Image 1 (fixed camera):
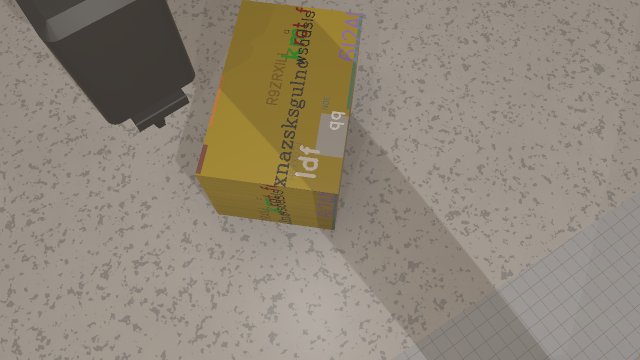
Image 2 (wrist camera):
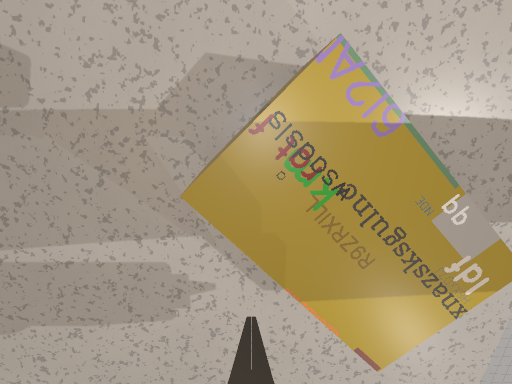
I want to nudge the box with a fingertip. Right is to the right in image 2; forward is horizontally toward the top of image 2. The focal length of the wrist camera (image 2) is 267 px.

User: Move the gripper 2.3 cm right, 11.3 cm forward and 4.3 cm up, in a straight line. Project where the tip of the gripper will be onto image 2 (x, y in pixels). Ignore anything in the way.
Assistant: (330, 98)

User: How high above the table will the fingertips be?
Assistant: 7.4 cm

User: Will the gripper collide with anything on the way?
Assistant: Yes
